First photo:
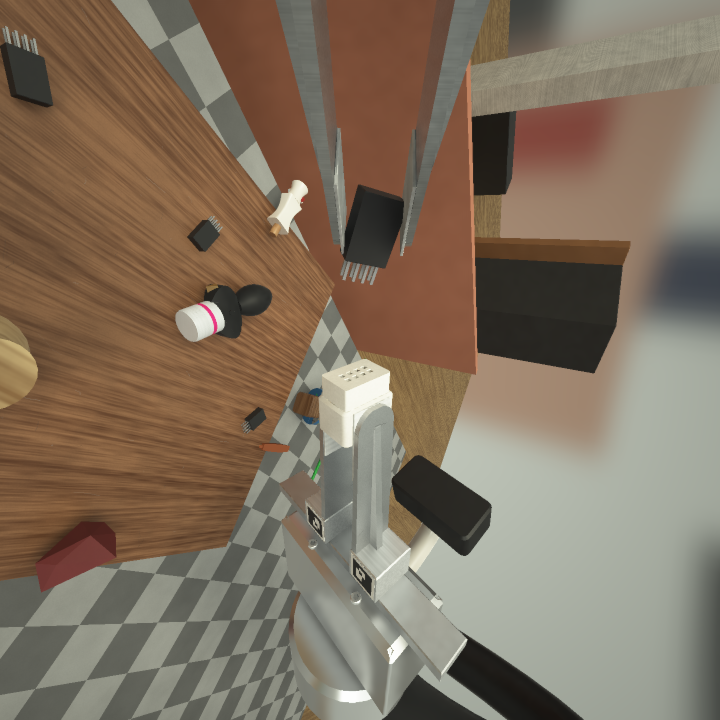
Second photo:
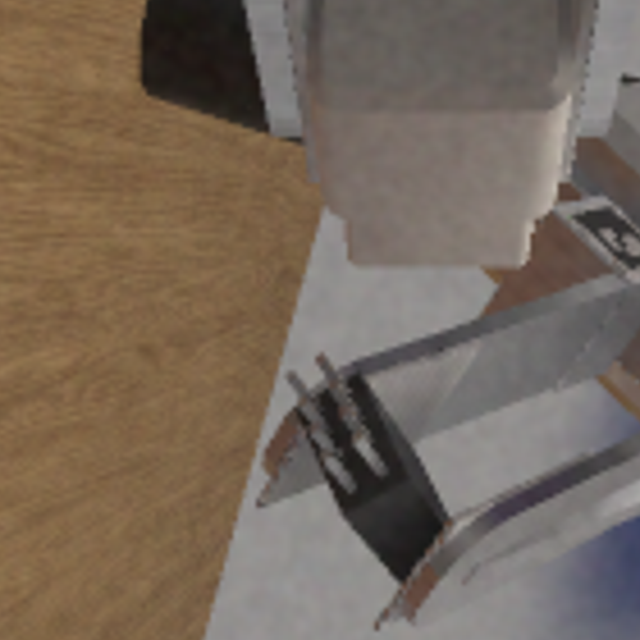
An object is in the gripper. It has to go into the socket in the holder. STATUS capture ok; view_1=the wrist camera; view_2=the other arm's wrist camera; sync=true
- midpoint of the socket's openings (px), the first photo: [356, 373]
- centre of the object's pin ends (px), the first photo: [356, 279]
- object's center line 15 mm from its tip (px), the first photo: [369, 239]
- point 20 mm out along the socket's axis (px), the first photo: [357, 321]
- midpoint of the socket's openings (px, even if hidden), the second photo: [437, 149]
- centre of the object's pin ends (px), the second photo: [323, 406]
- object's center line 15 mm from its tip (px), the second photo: [374, 473]
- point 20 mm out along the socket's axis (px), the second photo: [436, 270]
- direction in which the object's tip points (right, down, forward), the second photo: [-0.31, -0.34, -0.89]
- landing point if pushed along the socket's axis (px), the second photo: [297, 248]
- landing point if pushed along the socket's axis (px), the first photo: [355, 356]
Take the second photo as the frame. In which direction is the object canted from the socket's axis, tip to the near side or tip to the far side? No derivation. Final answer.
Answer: far side
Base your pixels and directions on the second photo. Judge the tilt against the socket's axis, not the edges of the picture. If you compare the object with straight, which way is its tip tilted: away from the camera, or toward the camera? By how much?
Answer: Away from the camera, 8 degrees
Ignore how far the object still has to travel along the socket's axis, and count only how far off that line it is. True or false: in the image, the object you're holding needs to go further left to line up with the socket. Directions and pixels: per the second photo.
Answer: False
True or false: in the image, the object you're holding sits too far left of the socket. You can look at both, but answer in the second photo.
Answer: True
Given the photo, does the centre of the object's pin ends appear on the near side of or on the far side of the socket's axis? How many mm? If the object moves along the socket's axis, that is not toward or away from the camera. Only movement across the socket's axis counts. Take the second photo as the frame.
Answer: 8.2 mm to the near side
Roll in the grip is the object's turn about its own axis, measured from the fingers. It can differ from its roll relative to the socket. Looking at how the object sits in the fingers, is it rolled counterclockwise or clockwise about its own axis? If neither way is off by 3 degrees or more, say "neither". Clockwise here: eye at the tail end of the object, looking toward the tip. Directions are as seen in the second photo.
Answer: counterclockwise
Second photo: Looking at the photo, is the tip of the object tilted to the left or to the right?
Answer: To the left.
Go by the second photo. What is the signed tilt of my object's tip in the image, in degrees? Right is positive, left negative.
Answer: -18°
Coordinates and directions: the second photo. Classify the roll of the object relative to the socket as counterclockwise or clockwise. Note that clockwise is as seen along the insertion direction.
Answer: clockwise
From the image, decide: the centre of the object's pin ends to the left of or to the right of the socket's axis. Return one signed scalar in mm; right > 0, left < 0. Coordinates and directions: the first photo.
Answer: -0.5
